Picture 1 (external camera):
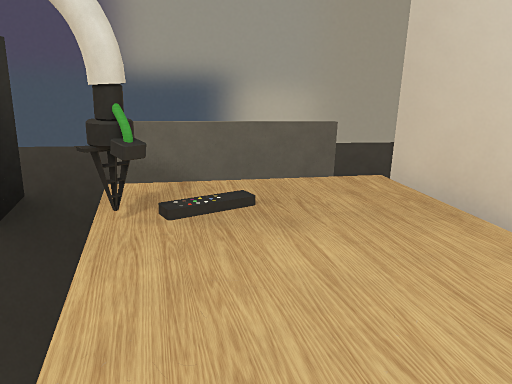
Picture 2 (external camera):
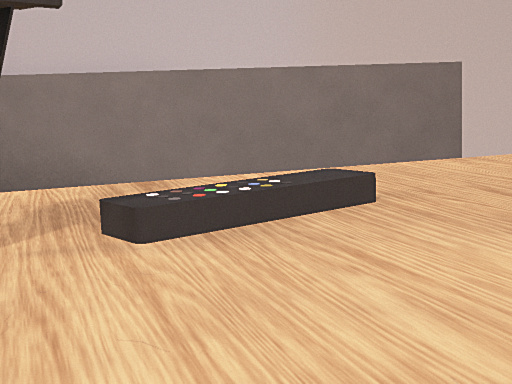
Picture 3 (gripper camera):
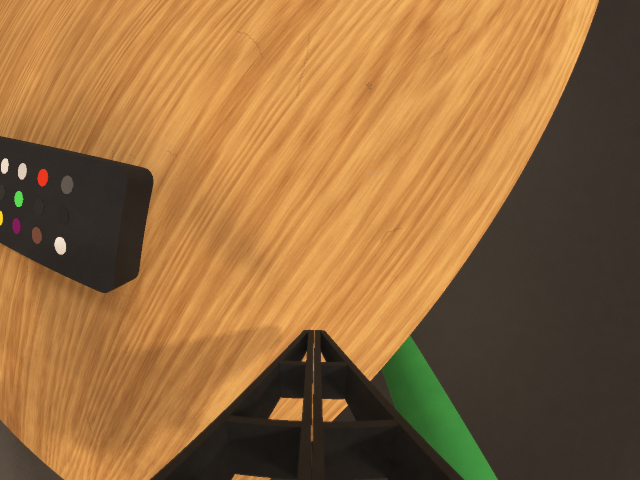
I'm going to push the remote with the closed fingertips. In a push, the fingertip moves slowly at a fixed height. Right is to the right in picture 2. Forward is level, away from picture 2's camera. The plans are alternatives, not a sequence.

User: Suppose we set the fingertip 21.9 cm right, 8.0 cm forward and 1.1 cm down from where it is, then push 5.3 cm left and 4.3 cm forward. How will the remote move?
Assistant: It slides, and turns counterclockwise by about 20° (seen from above).

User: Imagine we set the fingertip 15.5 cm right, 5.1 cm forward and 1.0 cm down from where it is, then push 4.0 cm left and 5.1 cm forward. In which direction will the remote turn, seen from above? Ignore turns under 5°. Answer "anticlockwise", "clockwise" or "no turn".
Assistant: clockwise

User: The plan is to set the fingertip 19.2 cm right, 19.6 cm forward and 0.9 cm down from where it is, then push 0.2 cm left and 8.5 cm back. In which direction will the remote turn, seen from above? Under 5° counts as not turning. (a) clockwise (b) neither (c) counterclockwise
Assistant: a

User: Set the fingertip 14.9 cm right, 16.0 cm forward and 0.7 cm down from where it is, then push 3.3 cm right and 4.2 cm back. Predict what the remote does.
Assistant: It slides, and turns clockwise by about 15° (seen from above).

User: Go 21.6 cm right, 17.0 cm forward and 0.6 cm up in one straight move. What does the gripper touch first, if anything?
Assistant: Nothing

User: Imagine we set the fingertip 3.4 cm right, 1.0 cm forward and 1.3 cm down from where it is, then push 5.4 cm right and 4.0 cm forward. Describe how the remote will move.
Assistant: It slides along with almost no turn.

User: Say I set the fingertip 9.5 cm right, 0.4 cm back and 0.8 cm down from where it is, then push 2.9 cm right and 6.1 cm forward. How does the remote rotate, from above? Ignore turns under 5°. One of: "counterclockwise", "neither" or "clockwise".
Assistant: clockwise

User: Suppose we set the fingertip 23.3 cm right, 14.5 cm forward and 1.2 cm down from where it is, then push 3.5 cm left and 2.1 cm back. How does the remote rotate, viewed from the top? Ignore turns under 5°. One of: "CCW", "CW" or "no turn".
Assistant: no turn

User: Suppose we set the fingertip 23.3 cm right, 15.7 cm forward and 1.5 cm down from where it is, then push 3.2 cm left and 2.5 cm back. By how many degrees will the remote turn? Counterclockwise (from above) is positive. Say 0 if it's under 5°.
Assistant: 0

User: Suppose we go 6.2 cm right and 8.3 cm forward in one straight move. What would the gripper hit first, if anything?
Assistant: Nothing

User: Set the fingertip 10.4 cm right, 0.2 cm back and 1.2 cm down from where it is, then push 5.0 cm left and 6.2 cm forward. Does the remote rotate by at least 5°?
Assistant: Yes.
